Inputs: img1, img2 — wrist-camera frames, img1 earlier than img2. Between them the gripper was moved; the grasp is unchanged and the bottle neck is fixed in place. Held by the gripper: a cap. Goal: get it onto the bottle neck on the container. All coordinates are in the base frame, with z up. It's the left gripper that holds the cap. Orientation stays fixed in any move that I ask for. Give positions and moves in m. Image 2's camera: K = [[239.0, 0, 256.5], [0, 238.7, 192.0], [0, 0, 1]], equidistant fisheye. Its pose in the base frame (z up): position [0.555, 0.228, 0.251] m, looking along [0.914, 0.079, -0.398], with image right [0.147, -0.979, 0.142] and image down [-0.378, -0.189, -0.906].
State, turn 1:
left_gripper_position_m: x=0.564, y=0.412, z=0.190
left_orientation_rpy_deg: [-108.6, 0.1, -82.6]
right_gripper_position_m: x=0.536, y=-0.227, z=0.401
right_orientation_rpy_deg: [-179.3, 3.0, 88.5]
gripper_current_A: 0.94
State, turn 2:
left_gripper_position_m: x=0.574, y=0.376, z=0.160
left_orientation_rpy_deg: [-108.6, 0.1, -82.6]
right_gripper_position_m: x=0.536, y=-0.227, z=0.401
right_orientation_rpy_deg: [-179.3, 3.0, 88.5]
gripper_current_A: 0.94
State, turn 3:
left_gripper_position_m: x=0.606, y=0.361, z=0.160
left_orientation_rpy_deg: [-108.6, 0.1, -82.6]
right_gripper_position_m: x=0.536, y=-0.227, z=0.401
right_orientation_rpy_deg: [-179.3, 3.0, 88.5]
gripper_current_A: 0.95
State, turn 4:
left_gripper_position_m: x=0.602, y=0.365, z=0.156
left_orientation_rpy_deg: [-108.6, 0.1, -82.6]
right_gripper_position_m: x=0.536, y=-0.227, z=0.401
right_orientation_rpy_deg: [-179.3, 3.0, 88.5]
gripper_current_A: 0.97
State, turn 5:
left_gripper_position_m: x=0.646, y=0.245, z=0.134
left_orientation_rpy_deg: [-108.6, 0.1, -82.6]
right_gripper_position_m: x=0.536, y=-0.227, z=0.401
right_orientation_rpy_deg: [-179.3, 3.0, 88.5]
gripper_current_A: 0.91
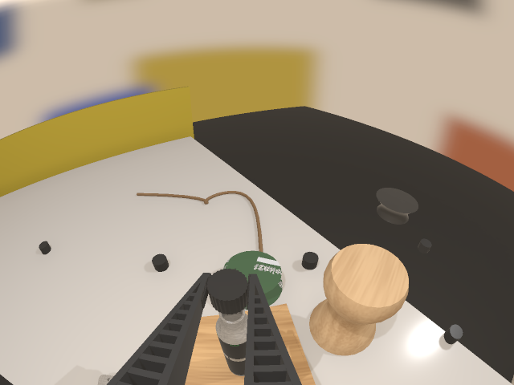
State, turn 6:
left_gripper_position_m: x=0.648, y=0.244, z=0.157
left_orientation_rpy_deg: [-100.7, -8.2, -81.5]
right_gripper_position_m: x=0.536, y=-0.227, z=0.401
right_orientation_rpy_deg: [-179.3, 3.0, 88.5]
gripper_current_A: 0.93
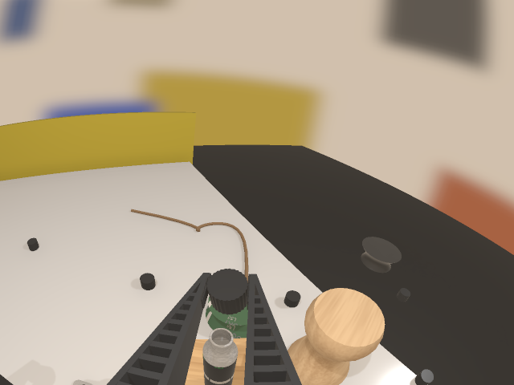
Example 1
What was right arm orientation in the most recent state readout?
[-179.3, 3.0, 88.5]

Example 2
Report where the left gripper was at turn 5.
x=0.646, y=0.245, z=0.134
